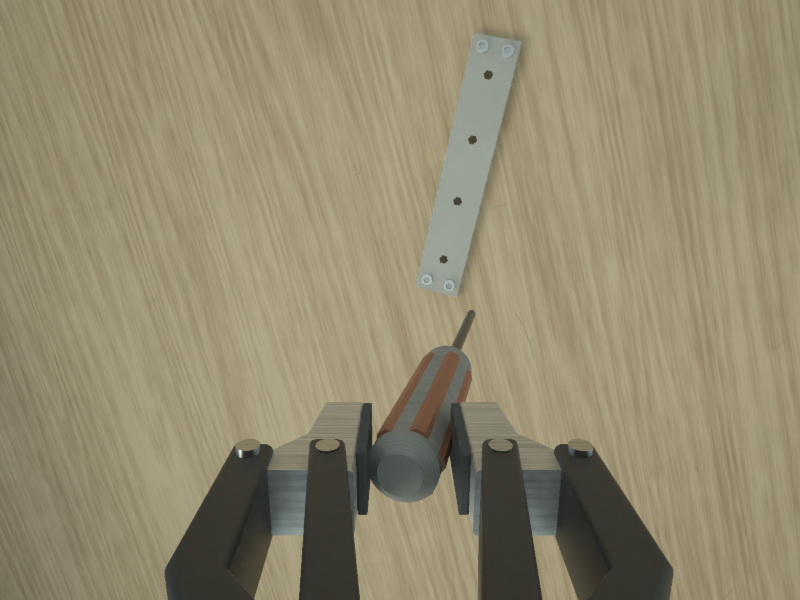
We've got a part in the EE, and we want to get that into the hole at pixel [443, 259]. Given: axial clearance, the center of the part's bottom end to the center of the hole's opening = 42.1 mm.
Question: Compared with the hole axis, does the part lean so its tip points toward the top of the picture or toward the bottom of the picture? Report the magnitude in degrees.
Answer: 0 degrees
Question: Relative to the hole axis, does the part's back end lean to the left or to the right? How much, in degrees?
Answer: 0 degrees
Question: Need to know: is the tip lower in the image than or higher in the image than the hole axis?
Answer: Lower
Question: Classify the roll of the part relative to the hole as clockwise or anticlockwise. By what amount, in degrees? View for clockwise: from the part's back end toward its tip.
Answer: Can't tell exactly from this view: somewhere between 2 degrees clockwise and 30 degrees anticlockwise. I'd look again from closer, or from another side.
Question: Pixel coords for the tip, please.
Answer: (471, 313)
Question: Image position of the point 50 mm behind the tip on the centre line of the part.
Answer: (457, 345)
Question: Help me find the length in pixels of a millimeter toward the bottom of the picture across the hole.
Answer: 1.9
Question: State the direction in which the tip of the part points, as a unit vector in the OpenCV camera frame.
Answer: [0.22, -0.21, 0.95]
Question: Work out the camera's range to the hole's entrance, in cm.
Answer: 29.4 cm
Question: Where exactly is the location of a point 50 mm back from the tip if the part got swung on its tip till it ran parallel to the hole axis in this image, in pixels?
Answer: (458, 346)
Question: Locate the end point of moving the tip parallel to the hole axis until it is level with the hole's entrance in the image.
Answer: (479, 294)
